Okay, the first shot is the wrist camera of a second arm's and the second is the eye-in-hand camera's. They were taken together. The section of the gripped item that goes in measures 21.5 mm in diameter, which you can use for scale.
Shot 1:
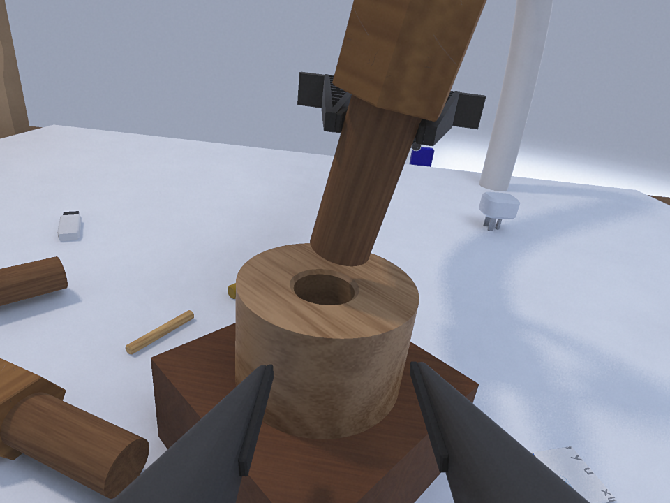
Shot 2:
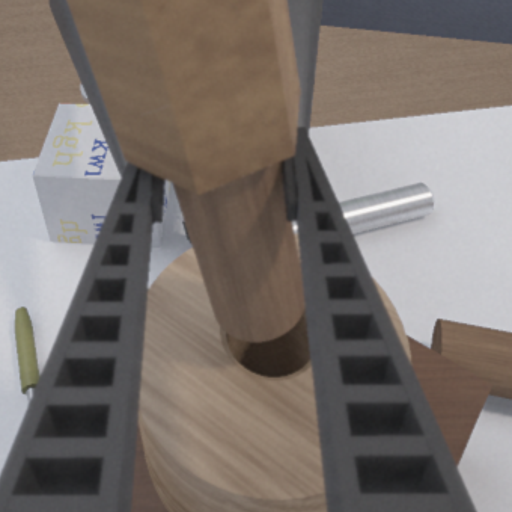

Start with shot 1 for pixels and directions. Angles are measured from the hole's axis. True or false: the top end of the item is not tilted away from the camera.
True

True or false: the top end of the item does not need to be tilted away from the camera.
False

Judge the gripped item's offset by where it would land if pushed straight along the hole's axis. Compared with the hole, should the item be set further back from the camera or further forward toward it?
Further forward

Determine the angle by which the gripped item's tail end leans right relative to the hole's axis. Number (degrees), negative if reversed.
+10

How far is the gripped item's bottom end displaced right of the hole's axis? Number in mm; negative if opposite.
+3.7

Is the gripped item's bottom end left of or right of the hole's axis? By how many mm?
3.7 mm right
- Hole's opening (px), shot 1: (324, 285)
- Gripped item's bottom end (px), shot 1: (339, 248)
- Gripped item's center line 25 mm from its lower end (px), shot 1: (361, 183)
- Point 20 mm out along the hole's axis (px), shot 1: (330, 235)
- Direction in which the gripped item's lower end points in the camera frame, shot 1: [-0.27, 0.83, 0.49]
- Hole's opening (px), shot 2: (271, 329)
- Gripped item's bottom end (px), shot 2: (258, 299)
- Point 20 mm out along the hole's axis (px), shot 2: (275, 282)
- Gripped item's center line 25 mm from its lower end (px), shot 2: (240, 224)
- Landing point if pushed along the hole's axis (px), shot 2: (257, 334)
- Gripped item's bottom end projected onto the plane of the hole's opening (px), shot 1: (335, 285)

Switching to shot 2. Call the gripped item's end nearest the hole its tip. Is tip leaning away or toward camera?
toward

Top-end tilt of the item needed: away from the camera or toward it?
The top end needs tilting 3° toward the camera.

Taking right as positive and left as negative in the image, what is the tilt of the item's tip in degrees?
11°

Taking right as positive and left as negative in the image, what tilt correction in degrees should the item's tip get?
-11°
